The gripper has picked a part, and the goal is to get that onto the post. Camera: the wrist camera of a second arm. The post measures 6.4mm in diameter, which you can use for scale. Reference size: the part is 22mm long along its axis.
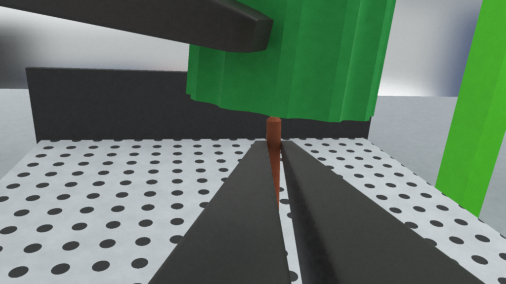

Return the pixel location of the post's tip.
(274, 116)
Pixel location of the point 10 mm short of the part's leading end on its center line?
(287, 33)
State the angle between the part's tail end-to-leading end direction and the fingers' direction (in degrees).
78 degrees
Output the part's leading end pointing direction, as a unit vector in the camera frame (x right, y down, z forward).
[-0.11, 0.97, 0.23]
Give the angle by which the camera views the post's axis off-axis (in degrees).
75 degrees
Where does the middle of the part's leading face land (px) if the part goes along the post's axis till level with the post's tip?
(275, 261)
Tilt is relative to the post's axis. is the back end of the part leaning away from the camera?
yes
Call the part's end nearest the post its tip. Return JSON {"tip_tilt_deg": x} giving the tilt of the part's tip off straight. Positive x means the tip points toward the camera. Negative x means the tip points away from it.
{"tip_tilt_deg": 5}
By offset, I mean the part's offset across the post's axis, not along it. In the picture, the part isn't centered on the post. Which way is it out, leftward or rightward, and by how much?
Rightward, 1 mm
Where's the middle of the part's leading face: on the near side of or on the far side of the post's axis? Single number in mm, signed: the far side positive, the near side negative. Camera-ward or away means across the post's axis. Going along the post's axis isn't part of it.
-100
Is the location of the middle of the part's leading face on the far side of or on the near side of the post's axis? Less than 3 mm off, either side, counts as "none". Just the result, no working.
near side
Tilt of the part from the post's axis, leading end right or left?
left
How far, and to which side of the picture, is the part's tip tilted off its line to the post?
6° to the left
